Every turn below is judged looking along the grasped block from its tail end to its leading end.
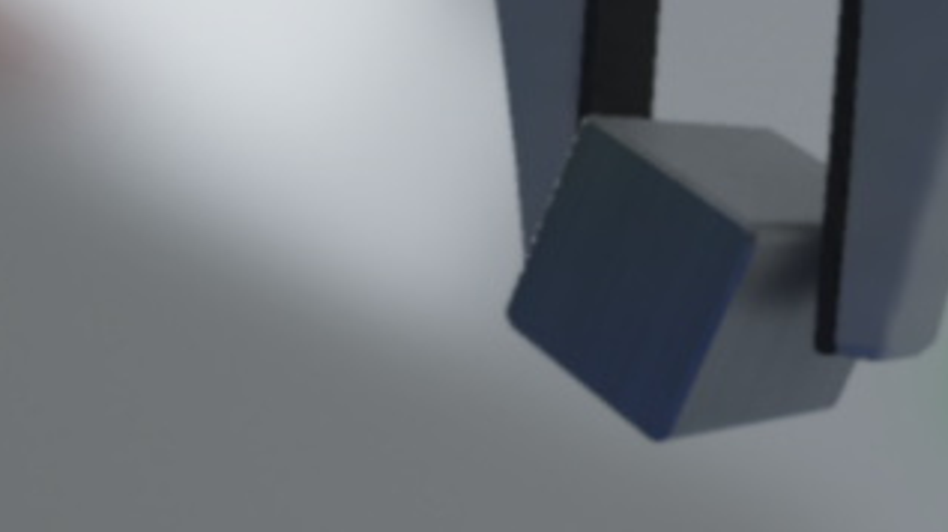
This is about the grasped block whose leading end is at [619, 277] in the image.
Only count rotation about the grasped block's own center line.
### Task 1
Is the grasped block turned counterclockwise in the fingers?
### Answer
Yes
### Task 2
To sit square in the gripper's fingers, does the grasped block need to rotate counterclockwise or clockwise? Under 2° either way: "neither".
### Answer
Clockwise
